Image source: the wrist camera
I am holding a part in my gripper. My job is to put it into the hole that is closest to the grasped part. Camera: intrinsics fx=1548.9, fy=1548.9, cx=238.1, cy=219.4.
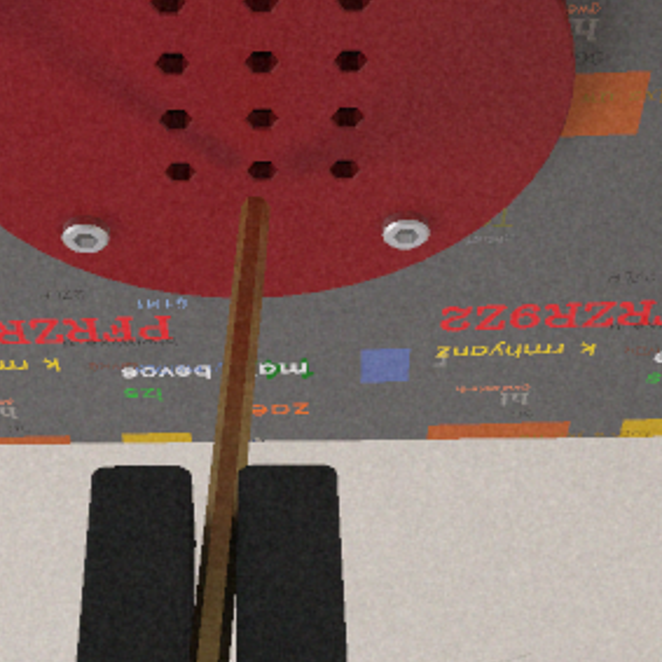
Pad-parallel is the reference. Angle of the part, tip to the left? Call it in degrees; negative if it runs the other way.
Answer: -3.8
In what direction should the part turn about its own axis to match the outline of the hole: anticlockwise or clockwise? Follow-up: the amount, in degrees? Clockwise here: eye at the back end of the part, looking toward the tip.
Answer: Hard to tell from this view: somewhere between 6.0° clockwise and 24.0° anticlockwise. I'd look again from closer, or from another side.
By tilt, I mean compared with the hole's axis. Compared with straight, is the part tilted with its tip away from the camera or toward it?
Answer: It's tilted with its tip away from the camera.
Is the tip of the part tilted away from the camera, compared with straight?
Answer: Yes
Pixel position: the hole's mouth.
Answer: (262, 171)
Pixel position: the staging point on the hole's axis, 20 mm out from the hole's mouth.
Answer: (265, 310)
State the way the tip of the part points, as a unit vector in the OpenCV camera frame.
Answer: [0.07, -0.58, 0.81]
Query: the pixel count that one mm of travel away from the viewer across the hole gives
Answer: 5.5
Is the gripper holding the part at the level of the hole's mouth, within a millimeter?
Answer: No
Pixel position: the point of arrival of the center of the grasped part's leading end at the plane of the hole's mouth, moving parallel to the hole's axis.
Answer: (255, 171)
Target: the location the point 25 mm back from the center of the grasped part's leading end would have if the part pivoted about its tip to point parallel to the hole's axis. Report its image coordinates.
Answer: (258, 389)
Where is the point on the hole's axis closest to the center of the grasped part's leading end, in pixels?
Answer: (263, 206)
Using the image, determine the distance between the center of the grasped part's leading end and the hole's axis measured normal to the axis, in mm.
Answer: 1
